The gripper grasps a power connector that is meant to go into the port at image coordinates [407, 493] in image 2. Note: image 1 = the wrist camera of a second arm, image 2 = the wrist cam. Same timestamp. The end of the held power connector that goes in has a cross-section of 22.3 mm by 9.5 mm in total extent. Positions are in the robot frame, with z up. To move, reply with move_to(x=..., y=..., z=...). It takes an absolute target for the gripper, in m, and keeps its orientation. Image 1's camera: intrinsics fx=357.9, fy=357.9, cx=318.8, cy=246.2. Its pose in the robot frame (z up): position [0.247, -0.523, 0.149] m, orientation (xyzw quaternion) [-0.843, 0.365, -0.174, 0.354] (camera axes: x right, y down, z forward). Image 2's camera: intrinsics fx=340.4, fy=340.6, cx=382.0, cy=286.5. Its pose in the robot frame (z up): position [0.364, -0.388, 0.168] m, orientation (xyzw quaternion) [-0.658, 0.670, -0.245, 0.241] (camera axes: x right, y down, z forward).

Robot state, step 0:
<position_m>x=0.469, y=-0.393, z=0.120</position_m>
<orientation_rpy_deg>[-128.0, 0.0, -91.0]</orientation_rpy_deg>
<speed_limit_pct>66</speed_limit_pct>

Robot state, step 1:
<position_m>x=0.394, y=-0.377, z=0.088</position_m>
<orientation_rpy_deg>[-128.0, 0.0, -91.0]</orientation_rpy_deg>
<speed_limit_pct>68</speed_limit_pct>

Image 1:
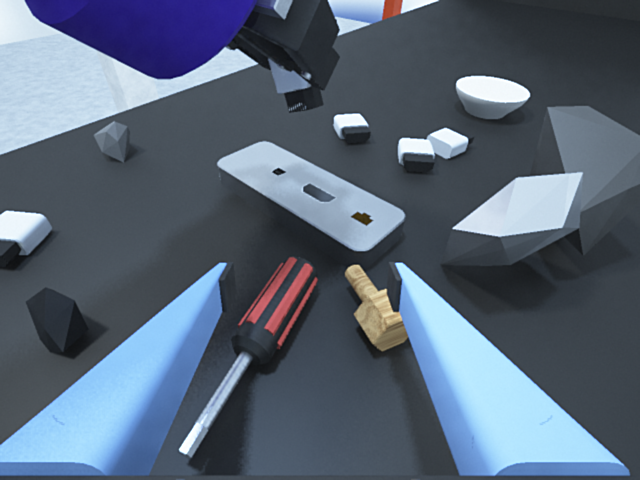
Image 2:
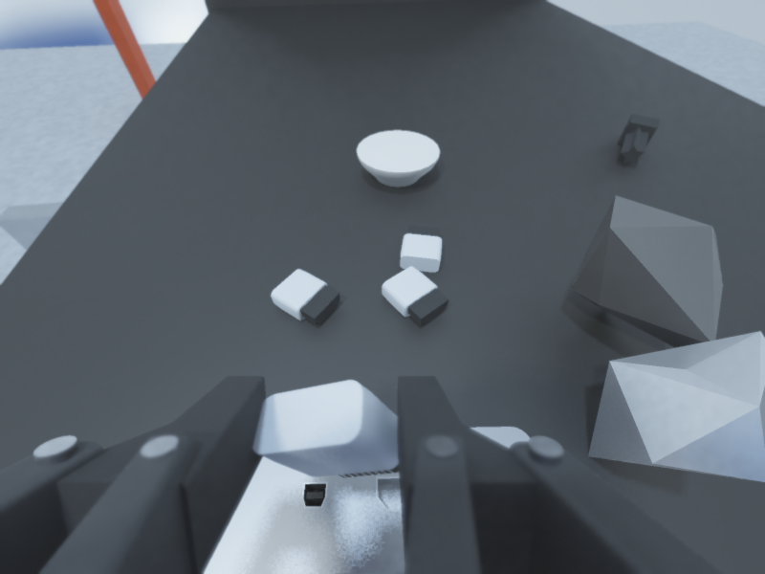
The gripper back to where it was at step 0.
move_to(x=0.469, y=-0.393, z=0.120)
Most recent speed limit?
68%
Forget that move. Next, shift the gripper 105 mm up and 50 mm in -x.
move_to(x=0.344, y=-0.377, z=0.193)
